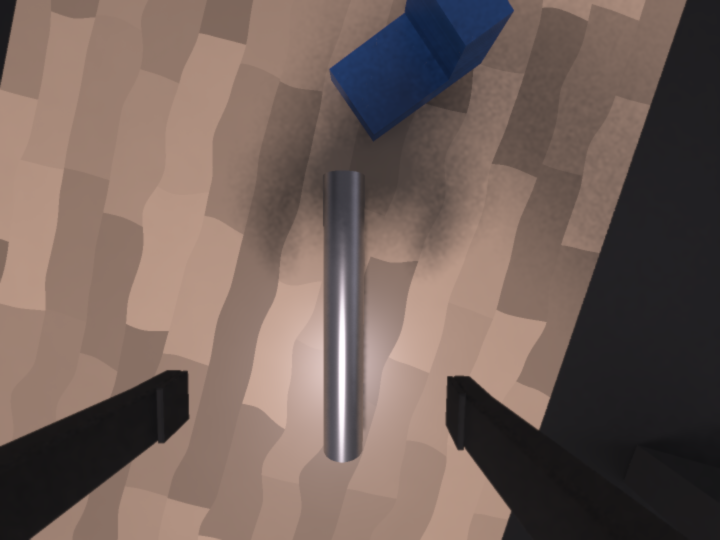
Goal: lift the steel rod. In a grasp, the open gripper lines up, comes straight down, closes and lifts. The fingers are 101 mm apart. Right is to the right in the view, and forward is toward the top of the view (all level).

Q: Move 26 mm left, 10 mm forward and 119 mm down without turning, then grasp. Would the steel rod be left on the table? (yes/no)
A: no
